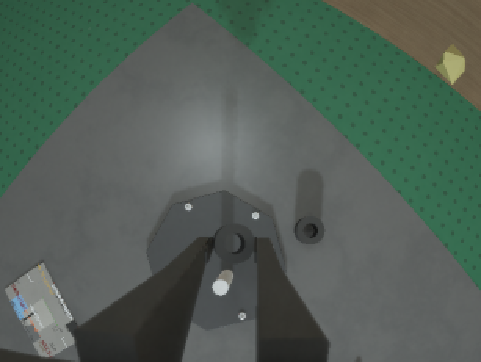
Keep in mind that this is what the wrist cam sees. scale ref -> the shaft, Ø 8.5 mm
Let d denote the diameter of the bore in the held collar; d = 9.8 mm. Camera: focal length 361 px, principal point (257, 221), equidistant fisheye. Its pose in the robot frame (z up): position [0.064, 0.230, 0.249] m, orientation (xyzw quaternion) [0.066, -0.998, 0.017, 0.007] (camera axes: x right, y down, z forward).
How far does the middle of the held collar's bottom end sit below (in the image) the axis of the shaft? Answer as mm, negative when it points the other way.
-24.0
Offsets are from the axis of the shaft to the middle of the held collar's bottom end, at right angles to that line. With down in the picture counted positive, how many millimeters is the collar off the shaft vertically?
-24.0 mm
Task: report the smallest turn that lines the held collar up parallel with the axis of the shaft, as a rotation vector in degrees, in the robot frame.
[-2, 10, 0]
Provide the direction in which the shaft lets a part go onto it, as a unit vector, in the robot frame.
[0.00, 0.00, -1.00]
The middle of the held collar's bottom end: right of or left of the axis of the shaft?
right
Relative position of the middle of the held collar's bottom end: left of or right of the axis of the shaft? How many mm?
6.3 mm right
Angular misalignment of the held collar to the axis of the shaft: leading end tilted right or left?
left
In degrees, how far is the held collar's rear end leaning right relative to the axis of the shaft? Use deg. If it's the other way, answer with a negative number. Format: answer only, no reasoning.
10
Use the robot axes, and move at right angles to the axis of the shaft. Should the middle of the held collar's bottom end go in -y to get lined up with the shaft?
no
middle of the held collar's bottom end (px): (231, 243)
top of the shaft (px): (220, 287)
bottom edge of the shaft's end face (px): (220, 295)
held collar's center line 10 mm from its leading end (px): (233, 243)
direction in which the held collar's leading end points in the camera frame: [-0.19, 0.04, 0.98]
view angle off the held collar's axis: 7°
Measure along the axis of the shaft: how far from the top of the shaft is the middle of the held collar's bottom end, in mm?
Unclear when looking along the axis: roughly 2 to 23 mm. A side view would help.
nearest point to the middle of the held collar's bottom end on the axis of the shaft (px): (218, 290)
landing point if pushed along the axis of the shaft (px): (232, 242)
